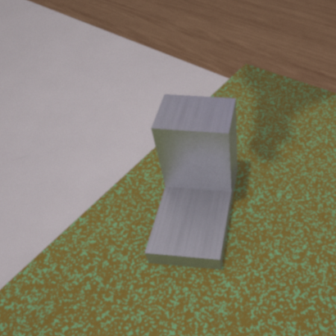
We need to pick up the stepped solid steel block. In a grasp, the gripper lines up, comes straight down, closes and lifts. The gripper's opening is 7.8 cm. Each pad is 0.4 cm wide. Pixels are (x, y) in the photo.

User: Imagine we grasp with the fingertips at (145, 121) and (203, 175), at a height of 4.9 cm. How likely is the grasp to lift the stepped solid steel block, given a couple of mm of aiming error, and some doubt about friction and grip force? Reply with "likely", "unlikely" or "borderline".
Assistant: unlikely
